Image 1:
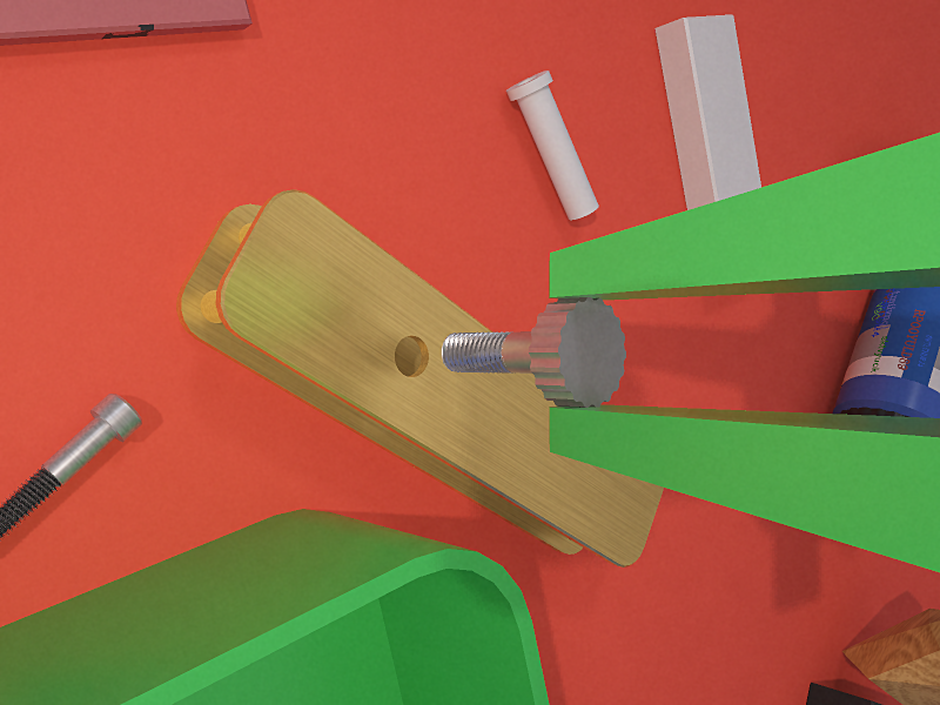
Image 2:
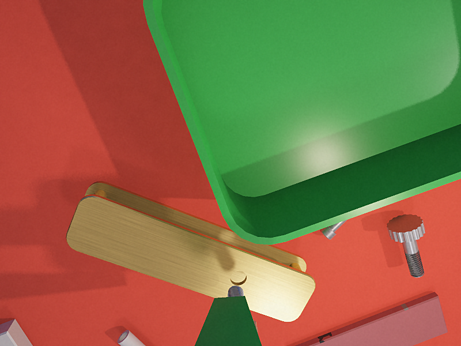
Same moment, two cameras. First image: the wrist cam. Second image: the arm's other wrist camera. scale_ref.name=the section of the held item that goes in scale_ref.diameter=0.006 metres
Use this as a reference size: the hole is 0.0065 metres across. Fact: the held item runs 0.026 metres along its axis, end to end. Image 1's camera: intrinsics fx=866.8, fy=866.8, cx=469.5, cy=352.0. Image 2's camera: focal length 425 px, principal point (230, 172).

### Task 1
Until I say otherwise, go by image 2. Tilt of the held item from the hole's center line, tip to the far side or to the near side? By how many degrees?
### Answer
1° to the far side
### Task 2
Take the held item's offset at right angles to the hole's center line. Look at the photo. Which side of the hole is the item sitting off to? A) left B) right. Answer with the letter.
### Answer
A
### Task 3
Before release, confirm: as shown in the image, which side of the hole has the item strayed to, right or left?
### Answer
Left
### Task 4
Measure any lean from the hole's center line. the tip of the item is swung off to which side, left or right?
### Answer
right
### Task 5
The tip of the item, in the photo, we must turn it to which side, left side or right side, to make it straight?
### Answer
left
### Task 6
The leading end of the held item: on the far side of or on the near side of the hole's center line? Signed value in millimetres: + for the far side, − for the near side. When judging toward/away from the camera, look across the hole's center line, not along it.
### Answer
+0.4
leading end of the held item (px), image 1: (454, 352)
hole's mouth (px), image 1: (411, 356)
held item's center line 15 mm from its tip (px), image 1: (529, 352)
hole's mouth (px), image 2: (238, 278)
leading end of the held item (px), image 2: (235, 291)
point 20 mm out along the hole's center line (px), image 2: (244, 309)
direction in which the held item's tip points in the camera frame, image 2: [0.01, -0.30, 0.95]
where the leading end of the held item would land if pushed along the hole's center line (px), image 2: (233, 280)
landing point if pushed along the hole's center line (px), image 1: (422, 352)
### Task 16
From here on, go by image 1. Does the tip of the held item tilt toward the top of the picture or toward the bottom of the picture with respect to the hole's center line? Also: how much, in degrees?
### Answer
1° up
